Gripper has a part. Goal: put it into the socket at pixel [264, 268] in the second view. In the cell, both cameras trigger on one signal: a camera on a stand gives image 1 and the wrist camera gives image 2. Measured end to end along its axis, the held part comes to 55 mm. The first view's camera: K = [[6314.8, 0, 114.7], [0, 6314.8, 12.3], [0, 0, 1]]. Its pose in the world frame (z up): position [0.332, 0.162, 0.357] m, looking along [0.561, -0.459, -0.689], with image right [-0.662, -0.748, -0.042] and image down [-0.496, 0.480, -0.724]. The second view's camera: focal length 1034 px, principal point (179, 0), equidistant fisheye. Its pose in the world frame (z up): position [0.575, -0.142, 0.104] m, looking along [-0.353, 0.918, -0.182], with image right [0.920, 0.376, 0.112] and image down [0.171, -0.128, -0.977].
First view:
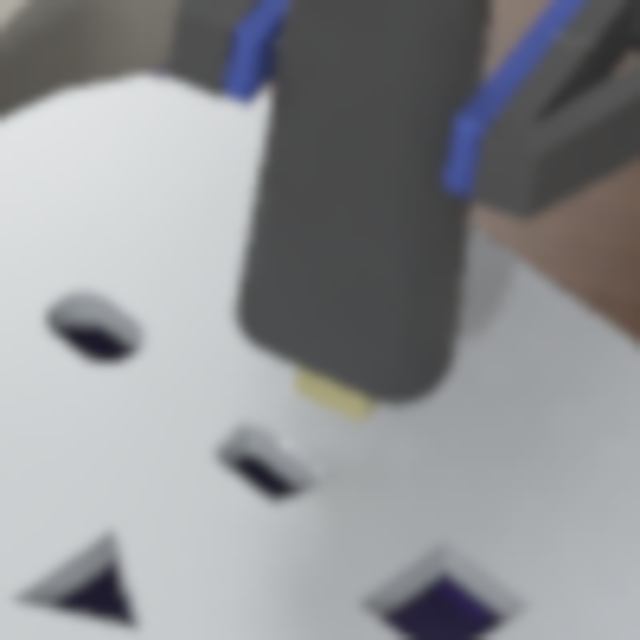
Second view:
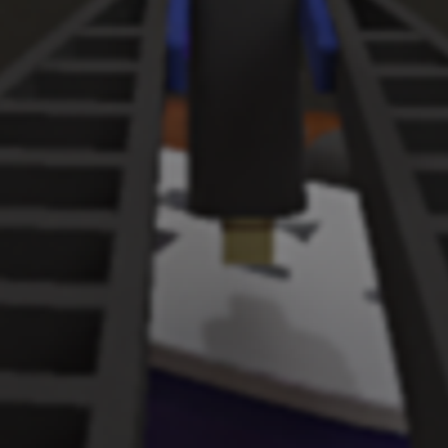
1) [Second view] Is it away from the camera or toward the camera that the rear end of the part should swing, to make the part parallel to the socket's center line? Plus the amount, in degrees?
toward, 2°
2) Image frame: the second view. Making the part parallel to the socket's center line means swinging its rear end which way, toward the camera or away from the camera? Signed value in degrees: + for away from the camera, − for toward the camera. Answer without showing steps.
-2
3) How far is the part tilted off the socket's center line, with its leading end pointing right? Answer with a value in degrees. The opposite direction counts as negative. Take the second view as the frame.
8
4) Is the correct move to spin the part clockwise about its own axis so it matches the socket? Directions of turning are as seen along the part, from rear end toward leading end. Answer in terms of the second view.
yes
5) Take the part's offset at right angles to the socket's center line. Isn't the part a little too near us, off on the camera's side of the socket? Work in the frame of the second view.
Yes
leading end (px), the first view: (336, 392)
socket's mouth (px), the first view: (265, 463)
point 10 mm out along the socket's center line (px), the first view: (261, 359)
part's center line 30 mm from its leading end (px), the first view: (376, 107)
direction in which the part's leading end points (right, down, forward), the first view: [-0.05, 0.64, 0.77]
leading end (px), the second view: (247, 260)
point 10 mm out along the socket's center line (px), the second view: (274, 197)
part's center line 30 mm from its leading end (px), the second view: (244, 20)
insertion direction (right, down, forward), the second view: [-0.11, 0.98, 0.18]
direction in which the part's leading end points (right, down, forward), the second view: [0.03, 0.99, 0.12]
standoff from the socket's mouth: 3.2 mm
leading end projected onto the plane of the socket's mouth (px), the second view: (244, 283)
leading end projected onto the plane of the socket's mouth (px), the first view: (337, 424)
